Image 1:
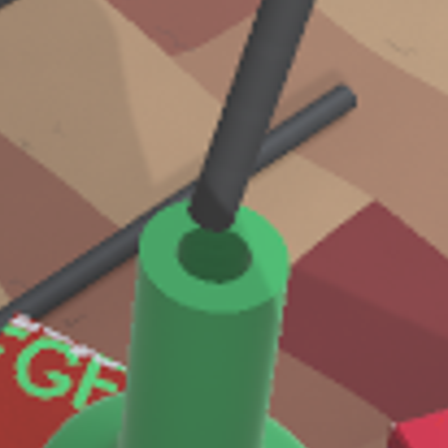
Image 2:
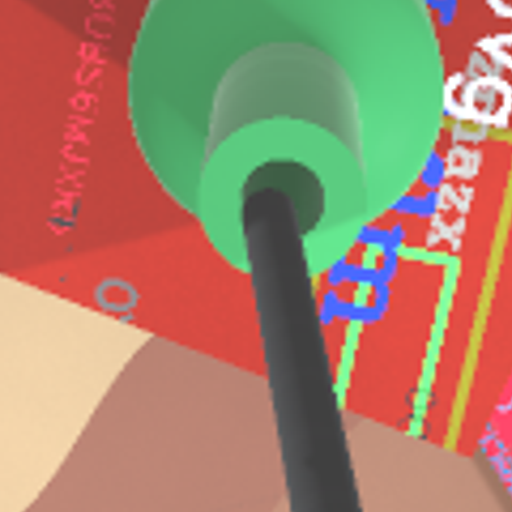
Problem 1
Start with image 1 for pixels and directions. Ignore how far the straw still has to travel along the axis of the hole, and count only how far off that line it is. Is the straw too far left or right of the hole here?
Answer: left

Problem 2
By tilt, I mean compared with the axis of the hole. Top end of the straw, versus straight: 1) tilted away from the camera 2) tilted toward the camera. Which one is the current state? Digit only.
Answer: 1

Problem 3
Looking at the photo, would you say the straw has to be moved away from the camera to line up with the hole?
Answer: Yes

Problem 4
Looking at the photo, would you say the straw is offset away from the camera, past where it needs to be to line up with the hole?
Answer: No

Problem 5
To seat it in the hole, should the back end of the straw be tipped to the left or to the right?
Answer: left
